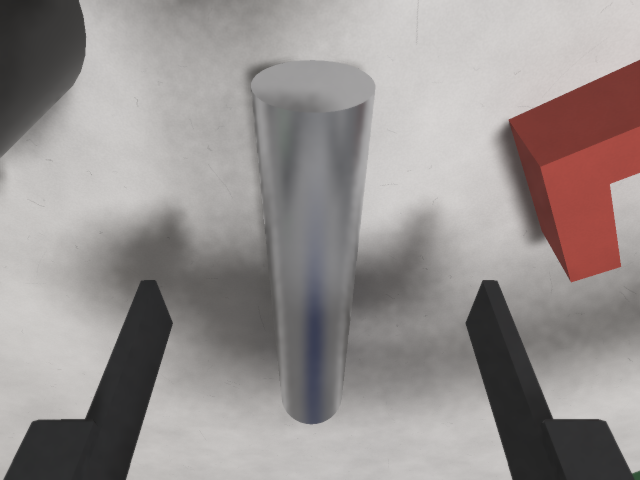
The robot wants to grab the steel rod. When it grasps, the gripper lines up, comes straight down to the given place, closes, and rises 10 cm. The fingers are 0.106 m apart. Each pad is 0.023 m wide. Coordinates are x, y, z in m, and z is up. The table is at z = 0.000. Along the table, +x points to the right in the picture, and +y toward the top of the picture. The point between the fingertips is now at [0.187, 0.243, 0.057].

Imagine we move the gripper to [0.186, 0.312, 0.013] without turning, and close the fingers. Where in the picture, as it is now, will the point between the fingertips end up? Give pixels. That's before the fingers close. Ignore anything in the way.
[316, 47]

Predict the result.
It swings in the fingers, since they grip too far from its center of mass.
